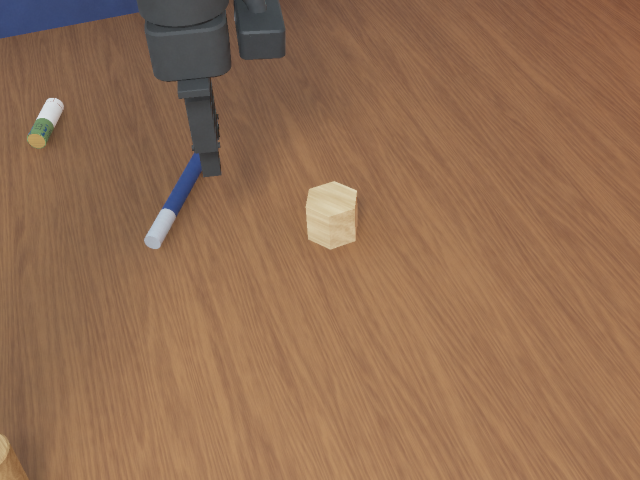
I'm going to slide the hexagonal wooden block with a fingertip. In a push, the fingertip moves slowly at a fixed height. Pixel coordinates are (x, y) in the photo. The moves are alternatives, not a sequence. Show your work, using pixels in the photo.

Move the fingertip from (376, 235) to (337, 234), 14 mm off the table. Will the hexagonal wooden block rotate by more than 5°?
Center of mass: (332, 215)
Looking along the push, its line passes 19 mm left of the center of mass.
Pushing on the left turns it clockwise.
Answer: Yes.

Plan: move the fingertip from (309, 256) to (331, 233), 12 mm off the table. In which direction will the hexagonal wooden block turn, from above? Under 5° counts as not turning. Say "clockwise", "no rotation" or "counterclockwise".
Center of mass: (332, 215)
Looking along the push, its line passes 9 mm right of the center of mass.
Pushing on the right turns it counterclockwise.
Answer: counterclockwise

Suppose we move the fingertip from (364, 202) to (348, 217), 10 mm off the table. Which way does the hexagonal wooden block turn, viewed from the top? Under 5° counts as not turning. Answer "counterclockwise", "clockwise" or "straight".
Center of mass: (332, 215)
Looking along the push, its line passes 8 mm left of the center of mass.
Pushing on the left turns it clockwise.
Answer: clockwise

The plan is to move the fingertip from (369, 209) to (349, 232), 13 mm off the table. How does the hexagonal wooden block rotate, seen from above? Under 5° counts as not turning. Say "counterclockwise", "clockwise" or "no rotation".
Center of mass: (332, 215)
Looking along the push, its line passes 23 mm left of the center of mass.
Pushing on the left turns it clockwise.
Answer: clockwise
